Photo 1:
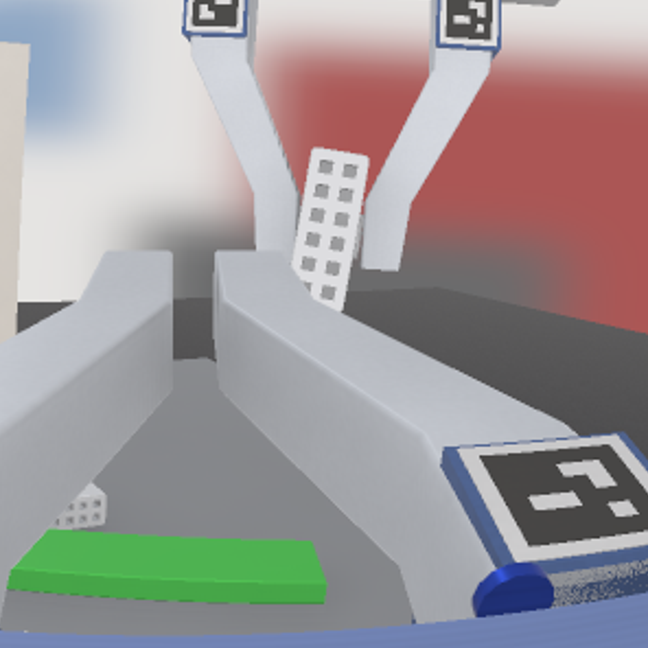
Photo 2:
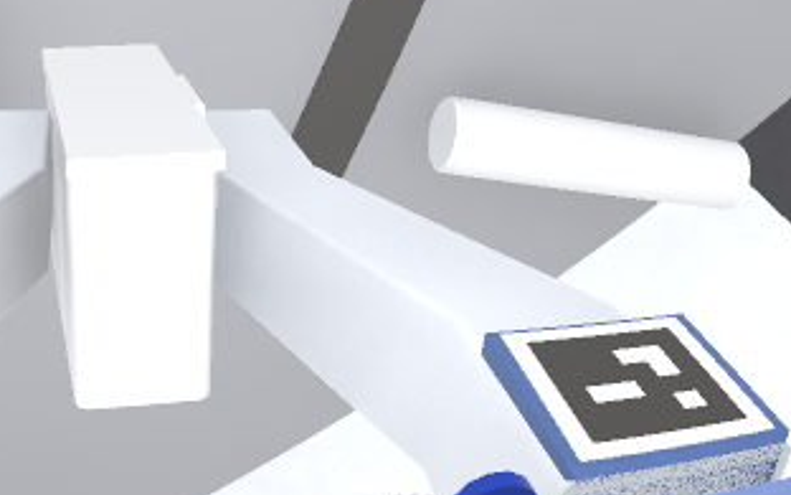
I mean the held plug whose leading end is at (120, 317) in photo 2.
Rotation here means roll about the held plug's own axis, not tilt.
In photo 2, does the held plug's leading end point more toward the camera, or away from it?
Away

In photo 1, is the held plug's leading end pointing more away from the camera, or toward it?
Toward

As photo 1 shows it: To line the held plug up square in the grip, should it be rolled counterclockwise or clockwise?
Counterclockwise
